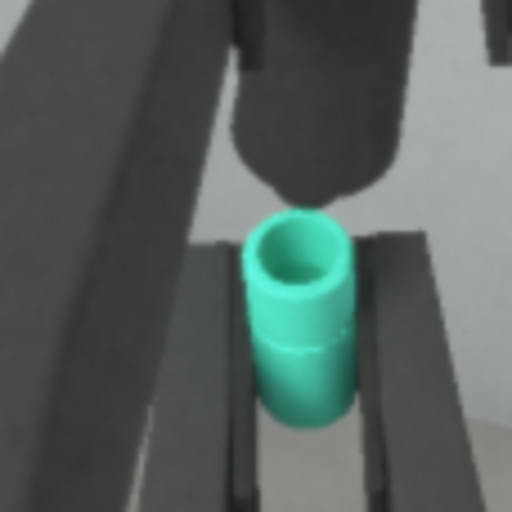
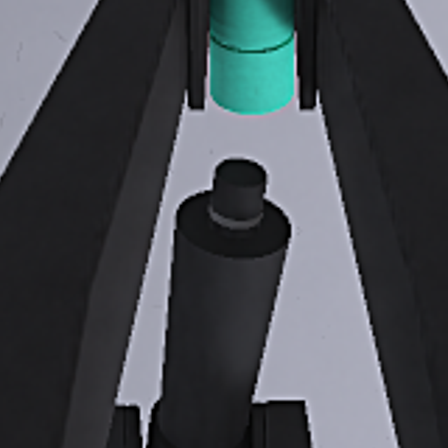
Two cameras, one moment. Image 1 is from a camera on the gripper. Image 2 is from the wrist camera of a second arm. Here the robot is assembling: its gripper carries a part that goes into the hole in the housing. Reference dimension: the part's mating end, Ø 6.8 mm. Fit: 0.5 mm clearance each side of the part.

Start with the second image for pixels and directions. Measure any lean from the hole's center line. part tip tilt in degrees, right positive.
8
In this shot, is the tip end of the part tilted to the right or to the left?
It's tilted to the right.
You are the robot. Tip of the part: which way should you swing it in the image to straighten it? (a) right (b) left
b
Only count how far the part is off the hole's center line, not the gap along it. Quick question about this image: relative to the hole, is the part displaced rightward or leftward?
It's displaced leftward.
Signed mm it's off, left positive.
1 mm
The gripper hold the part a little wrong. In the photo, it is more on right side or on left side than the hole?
Left side
